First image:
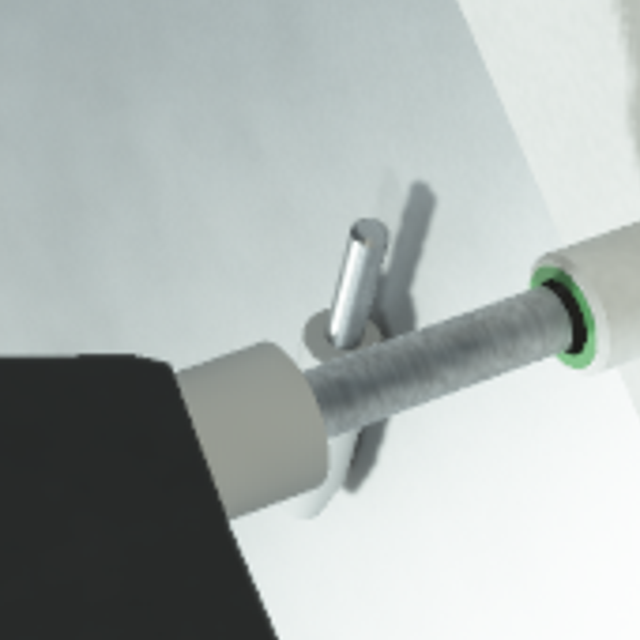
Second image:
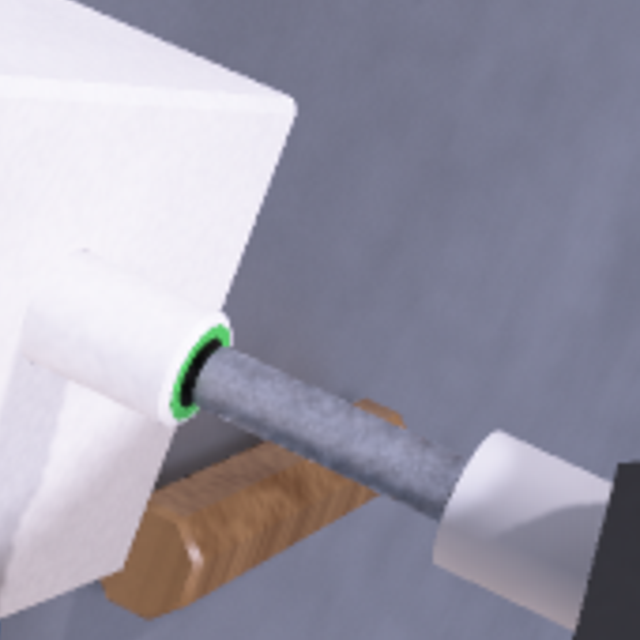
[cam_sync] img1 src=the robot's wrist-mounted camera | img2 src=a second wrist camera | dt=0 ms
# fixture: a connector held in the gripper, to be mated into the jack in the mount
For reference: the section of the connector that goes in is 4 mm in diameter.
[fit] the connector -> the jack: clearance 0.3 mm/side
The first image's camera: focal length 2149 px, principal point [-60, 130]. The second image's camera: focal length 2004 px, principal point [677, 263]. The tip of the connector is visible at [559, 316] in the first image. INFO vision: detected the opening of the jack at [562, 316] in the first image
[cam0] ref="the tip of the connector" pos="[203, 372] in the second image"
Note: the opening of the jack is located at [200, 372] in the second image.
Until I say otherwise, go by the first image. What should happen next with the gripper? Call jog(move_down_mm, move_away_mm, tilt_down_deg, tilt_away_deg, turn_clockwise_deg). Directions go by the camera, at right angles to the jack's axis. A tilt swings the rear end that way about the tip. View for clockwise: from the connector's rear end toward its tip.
jog(0.1, -0.1, 0, 0, 0)
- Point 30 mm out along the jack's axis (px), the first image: [97, 486]
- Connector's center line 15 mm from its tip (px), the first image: [334, 397]
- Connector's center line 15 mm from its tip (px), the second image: [423, 476]
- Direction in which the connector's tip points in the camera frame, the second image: [-0.90, -0.40, 0.18]
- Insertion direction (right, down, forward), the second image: [-0.90, -0.40, 0.18]
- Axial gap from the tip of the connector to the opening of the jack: 0.0002 m
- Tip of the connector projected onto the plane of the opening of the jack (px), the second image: [201, 371]
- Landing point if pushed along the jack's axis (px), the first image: [561, 315]
